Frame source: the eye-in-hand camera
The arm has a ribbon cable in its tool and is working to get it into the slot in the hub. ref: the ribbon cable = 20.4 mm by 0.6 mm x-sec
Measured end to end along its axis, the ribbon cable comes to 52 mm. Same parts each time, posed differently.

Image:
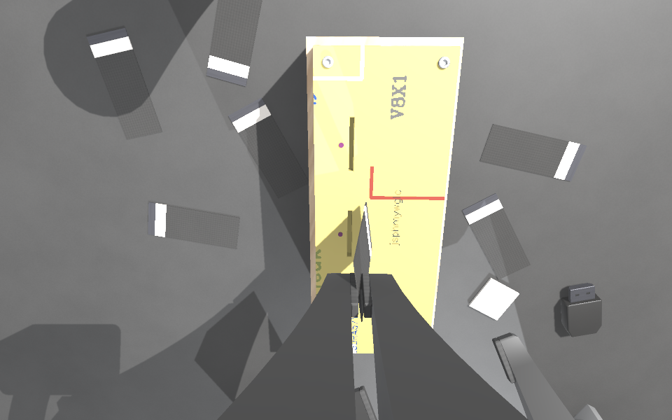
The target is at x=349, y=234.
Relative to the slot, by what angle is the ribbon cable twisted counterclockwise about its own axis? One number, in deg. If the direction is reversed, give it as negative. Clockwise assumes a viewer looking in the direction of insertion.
+8
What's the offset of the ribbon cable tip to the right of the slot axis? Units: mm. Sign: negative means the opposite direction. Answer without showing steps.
+8
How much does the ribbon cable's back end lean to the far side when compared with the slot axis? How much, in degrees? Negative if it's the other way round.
-2
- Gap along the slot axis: 5 mm

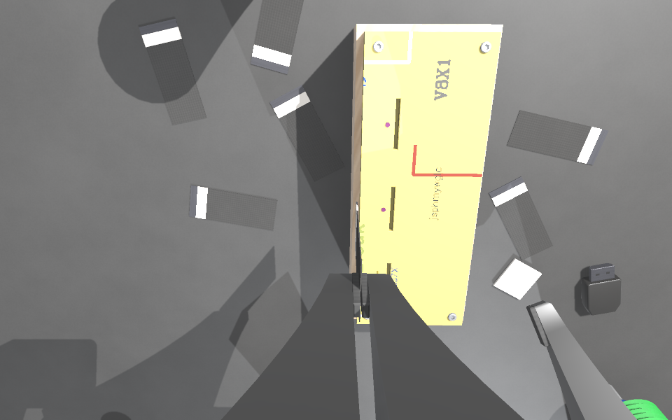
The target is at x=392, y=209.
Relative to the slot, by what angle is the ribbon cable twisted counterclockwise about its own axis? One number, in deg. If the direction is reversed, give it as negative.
0
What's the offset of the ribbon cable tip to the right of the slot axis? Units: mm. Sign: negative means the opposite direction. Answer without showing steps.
-16
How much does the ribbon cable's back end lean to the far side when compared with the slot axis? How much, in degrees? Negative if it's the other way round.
-1
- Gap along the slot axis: 21 mm

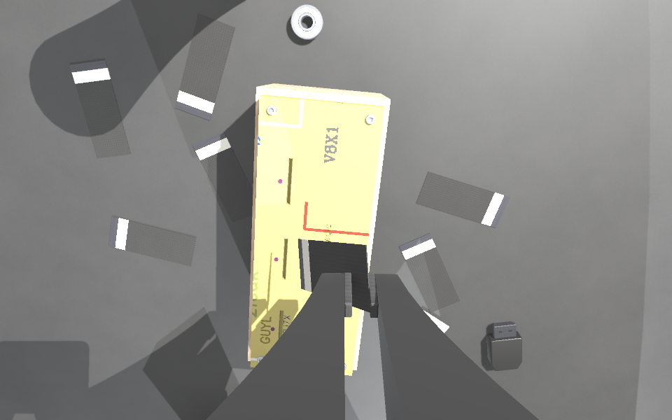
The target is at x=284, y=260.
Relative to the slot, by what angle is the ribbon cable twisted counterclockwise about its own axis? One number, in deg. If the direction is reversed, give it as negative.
+5
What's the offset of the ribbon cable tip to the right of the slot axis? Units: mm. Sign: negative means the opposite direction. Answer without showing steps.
+7
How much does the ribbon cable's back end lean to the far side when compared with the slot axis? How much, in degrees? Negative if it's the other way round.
-26
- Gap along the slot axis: 28 mm

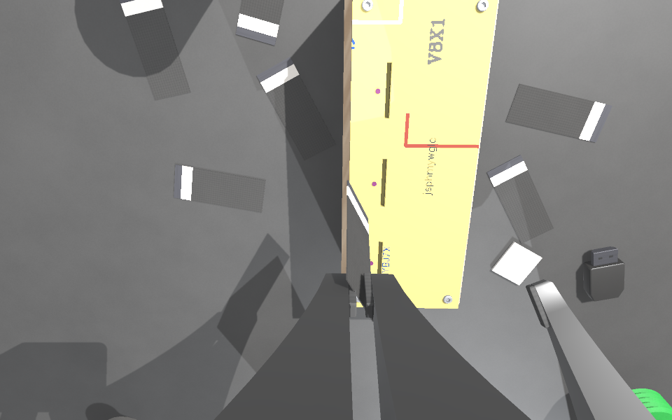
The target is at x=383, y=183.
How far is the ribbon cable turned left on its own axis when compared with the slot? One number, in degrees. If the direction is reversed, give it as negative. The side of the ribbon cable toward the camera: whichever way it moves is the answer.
+25
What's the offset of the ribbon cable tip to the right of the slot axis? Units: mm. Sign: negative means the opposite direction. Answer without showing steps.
-12
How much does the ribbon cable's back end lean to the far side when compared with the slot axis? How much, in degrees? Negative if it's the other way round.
+15
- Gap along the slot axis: 16 mm

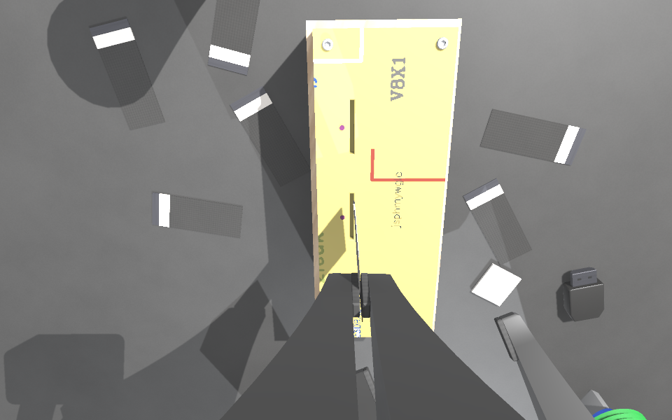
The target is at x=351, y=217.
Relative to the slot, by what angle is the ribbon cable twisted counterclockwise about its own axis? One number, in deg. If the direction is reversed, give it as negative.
+5
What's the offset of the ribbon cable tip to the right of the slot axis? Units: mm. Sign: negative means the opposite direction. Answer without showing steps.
+2
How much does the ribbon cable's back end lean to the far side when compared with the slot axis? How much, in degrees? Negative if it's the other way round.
0
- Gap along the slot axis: 9 mm
